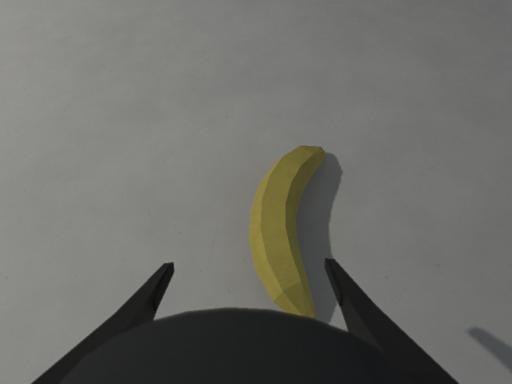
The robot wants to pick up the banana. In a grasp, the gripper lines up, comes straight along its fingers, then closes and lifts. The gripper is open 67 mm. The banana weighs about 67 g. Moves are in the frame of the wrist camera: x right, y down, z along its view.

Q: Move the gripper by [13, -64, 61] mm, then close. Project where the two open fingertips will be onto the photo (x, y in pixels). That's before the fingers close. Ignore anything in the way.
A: [217, 143] and [324, 140]

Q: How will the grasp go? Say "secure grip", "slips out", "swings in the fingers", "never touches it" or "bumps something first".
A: never touches it
